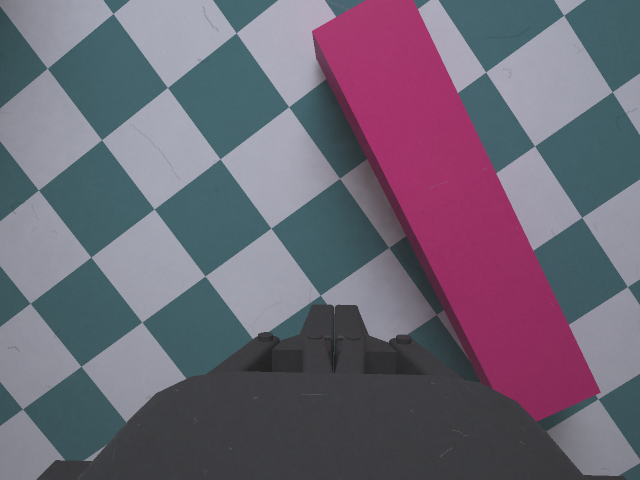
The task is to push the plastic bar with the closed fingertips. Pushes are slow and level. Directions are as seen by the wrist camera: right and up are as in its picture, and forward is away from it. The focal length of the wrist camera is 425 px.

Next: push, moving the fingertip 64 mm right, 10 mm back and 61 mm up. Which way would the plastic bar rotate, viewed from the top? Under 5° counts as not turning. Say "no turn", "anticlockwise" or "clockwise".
anticlockwise

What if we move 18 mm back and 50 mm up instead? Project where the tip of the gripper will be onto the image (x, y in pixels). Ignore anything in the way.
(335, 196)
